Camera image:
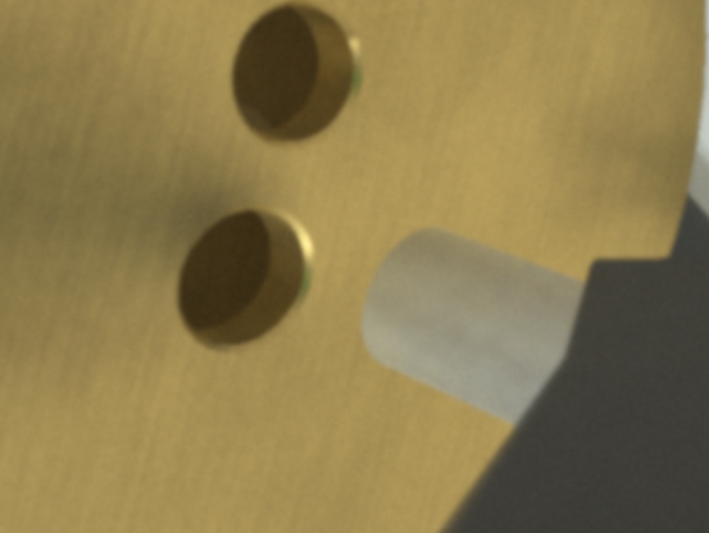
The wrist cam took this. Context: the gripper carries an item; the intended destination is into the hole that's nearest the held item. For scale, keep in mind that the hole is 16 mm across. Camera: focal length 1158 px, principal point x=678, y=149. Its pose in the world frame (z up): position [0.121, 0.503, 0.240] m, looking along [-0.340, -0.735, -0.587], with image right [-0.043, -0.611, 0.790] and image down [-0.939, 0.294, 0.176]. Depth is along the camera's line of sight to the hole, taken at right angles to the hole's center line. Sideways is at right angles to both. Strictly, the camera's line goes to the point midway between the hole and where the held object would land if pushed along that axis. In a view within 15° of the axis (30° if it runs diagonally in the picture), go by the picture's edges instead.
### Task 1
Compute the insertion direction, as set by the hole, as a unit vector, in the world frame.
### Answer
[0.00, 0.00, -1.00]

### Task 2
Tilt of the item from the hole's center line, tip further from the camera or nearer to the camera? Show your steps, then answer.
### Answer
If it were straight, the item would be seen about 44° from end-on
It's seen about 53° from end-on
Its tail end leans 53 - 44 = 9° further from the camera, so its tip points nearer to the camera
Answer: nearer

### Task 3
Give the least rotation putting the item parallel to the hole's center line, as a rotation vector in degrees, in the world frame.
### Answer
[-6, 7, 0]

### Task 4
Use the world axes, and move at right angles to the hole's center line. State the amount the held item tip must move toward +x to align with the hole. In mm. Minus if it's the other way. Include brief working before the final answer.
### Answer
Move toward the bottom of the picture ≈ 5.0 mm, along [-0.76, 0.65, 0.00]
Move further from the camera ≈ -6.1 mm, along [-0.65, -0.76, 0.00]
x: 5.0 × -0.76 + -6.1 × -0.65 = 0.2 mm
Answer: +0.2

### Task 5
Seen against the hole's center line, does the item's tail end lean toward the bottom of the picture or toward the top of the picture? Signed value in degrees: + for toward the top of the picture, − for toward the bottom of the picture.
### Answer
-1

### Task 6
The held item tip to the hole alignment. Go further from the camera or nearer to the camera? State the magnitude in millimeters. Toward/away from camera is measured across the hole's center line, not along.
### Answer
nearer, 6.1 mm

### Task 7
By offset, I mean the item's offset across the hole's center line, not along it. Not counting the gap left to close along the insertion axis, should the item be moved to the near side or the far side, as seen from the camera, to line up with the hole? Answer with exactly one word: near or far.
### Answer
near

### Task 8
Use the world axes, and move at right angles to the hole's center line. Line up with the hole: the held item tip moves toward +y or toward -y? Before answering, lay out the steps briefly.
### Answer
Move toward the bottom of the picture ≈ 5.0 mm, along [-0.76, 0.65, 0.00]
Move further from the camera ≈ -6.1 mm, along [-0.65, -0.76, 0.00]
y: 5.0 × 0.65 + -6.1 × -0.76 = 7.9 mm
Answer: +y
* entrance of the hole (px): x=248, y=279
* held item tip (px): x=415, y=296
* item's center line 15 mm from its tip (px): x=523, y=341
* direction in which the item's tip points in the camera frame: [-0.85, -0.25, 0.47]
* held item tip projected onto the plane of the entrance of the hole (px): x=307, y=255
